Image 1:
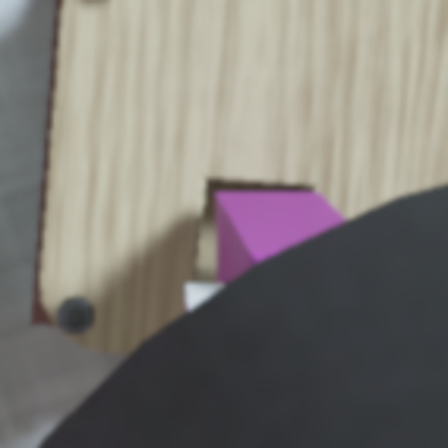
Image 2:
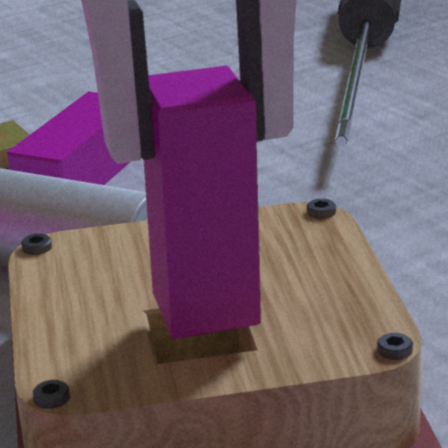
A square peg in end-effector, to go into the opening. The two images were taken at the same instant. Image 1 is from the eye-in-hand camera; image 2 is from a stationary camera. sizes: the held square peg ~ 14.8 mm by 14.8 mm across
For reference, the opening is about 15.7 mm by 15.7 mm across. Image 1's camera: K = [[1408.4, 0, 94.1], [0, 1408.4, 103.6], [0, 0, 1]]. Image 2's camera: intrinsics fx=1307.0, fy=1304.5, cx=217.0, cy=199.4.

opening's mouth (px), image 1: (253, 236)
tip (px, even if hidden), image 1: (266, 242)
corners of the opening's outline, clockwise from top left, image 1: (205, 179), (311, 188), (301, 292), (195, 284)
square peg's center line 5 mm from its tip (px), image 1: (271, 249)
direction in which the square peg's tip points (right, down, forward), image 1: [-0.02, -0.11, 0.99]
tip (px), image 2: (205, 311)
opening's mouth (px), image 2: (198, 329)
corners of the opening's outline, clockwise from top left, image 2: (146, 311), (236, 299), (253, 348), (157, 362)
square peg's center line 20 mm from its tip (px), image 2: (200, 203)
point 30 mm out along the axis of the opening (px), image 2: (187, 167)
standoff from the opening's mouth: 3 mm
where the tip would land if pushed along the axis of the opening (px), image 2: (206, 328)
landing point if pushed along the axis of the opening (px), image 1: (263, 237)
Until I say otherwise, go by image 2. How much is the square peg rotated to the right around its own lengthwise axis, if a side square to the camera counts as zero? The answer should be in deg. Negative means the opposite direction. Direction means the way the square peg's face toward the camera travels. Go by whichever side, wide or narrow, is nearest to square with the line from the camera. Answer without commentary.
13
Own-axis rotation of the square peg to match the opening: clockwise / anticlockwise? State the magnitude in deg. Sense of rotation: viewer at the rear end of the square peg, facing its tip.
5 degrees clockwise
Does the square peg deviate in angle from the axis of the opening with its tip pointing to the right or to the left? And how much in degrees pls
1 degree left
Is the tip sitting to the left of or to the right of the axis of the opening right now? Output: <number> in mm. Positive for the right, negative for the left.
1
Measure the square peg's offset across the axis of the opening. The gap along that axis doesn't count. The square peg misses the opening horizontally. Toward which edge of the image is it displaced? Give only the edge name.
right
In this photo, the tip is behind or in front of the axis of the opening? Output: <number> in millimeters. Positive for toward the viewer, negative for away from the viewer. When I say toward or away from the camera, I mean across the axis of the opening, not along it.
0
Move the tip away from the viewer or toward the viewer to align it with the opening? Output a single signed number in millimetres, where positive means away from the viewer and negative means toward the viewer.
0
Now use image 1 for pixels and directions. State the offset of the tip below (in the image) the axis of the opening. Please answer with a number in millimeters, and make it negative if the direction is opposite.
0
